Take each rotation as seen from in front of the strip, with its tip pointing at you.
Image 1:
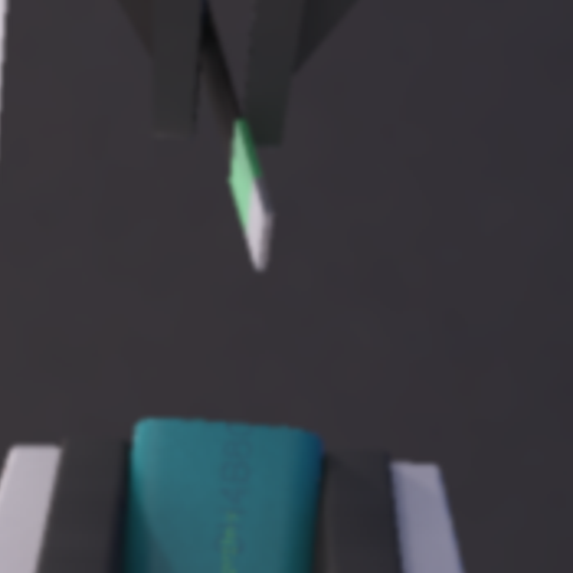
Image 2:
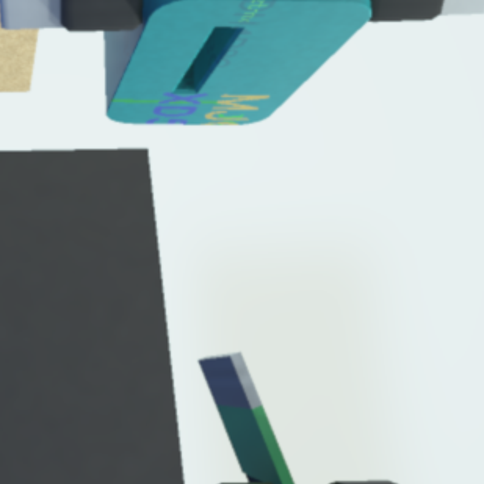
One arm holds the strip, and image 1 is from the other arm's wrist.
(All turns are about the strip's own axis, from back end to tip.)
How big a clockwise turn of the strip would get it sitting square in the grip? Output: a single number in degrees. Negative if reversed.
0
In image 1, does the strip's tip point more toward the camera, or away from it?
Toward
